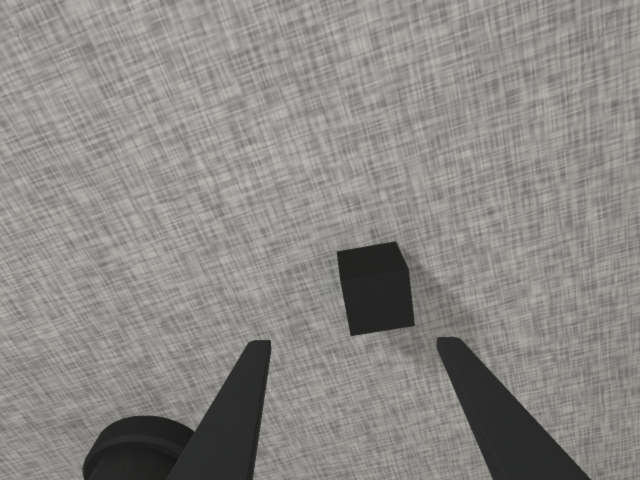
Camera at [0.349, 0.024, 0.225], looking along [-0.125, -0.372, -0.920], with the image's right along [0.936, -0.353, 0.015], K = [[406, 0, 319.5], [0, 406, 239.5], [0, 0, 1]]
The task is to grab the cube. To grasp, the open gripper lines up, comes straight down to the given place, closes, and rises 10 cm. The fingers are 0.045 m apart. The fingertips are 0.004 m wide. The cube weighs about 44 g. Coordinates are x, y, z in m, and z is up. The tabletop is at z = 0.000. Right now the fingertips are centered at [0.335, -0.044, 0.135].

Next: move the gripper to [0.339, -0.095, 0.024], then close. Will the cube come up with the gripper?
Yes

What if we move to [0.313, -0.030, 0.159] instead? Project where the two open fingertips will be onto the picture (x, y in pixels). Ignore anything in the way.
[140, 395] and [353, 391]

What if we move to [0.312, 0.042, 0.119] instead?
[43, 48] and [235, 46]

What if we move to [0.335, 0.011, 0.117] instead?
[193, 138] and [365, 136]

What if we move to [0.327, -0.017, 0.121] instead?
[212, 248] and [372, 246]
